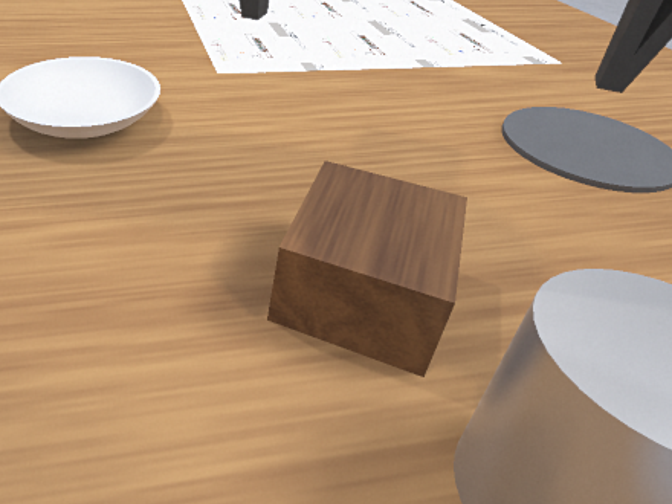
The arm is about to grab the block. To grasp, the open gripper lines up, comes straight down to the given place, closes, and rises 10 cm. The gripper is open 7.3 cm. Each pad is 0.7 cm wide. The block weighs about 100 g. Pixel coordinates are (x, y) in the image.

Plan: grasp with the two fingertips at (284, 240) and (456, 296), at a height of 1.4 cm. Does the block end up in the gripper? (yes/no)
yes
